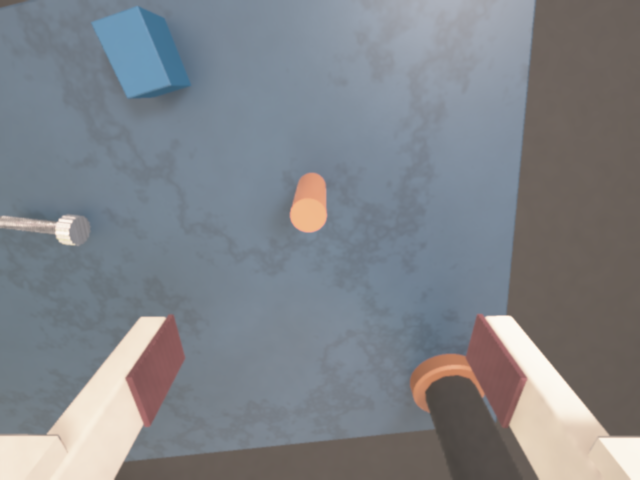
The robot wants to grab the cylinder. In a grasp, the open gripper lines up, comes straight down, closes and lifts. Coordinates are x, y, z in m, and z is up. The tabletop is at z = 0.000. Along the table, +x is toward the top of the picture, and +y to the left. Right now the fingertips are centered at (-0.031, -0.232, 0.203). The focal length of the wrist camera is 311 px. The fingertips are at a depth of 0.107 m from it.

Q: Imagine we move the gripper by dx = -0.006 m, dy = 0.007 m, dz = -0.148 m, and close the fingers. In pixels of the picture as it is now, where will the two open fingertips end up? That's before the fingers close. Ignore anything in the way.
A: (250, 207) and (378, 206)

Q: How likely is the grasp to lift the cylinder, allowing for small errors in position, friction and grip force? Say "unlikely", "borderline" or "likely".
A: likely

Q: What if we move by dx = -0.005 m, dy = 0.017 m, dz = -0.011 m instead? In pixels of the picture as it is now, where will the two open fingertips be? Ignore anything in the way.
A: (151, 325) and (411, 325)

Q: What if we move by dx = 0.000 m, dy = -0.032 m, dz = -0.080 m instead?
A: (292, 237) and (466, 236)

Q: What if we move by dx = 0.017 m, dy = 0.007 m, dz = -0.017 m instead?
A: (171, 269) and (441, 268)
